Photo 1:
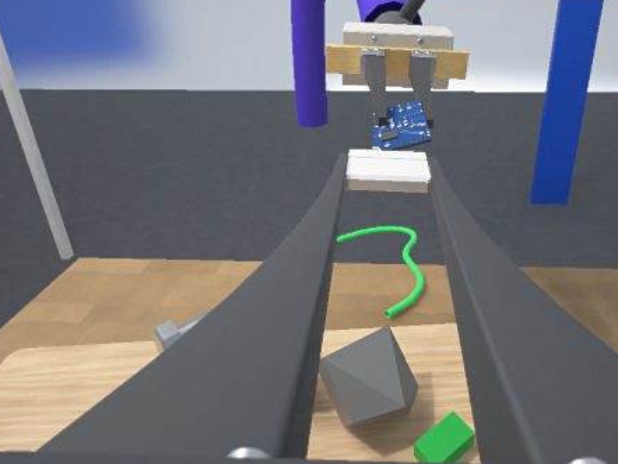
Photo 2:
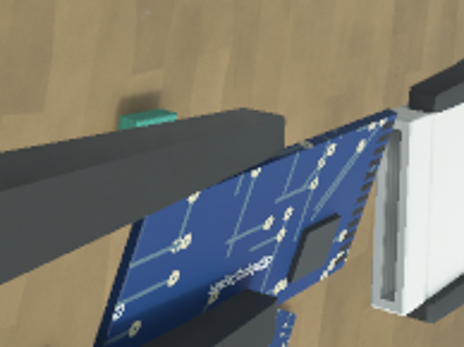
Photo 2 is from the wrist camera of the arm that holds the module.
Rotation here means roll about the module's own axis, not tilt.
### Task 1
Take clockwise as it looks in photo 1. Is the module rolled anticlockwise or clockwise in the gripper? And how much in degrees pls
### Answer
18 degrees anticlockwise
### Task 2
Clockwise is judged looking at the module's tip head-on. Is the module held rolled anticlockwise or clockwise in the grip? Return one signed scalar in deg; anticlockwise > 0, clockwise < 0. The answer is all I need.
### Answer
18
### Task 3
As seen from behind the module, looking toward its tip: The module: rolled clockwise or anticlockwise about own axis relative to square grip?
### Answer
Clockwise
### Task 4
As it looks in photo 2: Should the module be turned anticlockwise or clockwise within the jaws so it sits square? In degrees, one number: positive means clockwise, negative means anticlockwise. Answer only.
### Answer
-18
